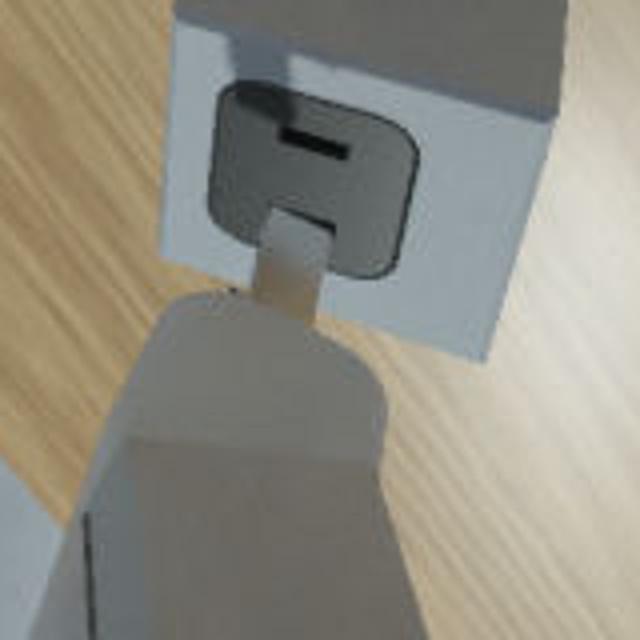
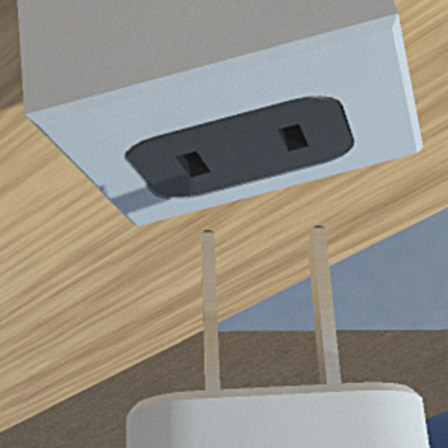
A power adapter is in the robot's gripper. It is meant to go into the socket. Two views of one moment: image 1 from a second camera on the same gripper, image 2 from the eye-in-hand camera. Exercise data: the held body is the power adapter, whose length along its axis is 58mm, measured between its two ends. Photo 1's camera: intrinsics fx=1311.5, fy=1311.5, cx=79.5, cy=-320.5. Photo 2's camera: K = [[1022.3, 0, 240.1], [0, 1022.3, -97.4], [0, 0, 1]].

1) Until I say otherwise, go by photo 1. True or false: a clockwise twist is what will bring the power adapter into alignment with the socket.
False

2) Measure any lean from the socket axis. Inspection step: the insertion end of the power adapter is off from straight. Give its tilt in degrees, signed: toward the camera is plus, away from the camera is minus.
-7°

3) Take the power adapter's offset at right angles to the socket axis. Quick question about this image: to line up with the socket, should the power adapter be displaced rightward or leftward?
It should be displaced rightward.

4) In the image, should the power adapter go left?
No

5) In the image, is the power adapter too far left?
Yes
